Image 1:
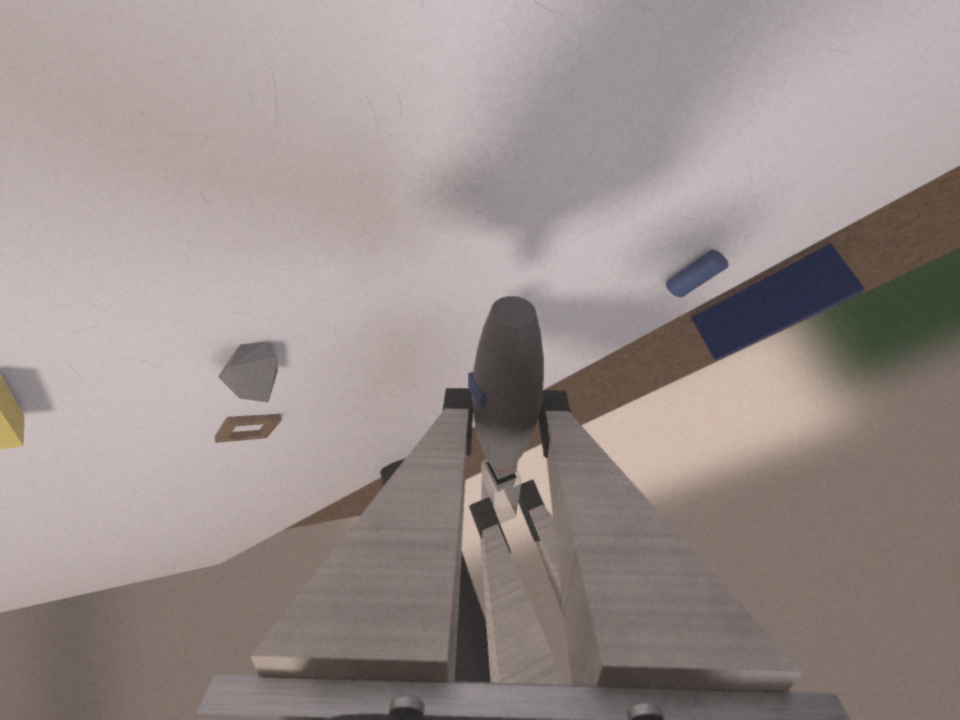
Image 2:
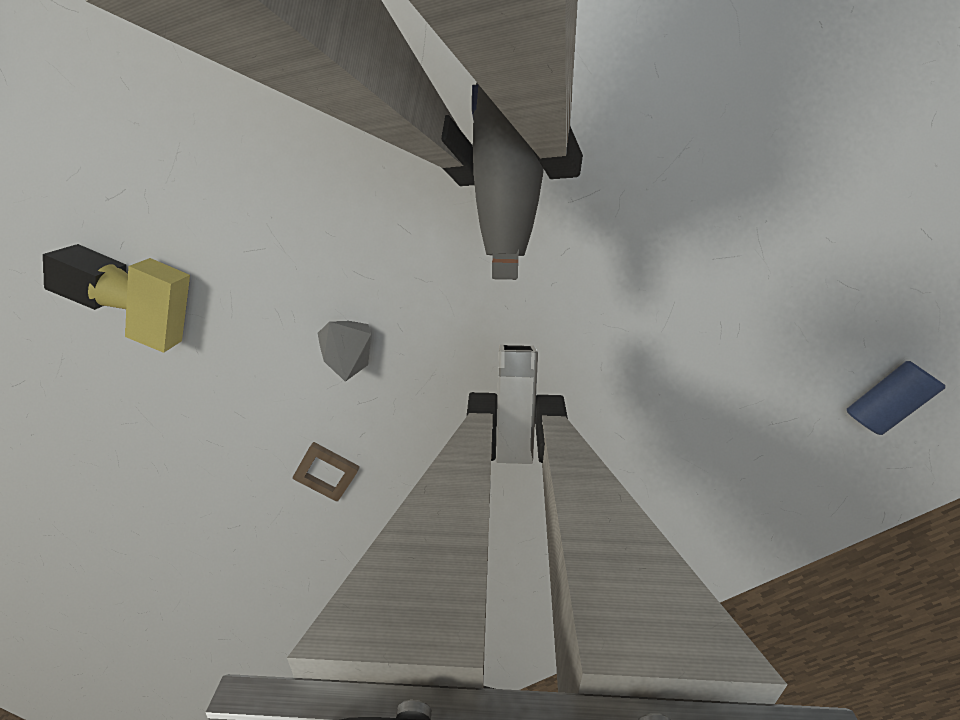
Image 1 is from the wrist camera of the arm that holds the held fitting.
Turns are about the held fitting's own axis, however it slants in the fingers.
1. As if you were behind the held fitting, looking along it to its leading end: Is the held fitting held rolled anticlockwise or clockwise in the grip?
Anticlockwise
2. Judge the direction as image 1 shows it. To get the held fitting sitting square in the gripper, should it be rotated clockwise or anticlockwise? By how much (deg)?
Clockwise, 25 degrees
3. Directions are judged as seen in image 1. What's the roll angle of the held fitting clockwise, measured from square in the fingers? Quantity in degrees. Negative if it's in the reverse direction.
-25
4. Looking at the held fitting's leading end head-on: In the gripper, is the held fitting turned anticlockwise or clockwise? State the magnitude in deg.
Clockwise, 25 degrees
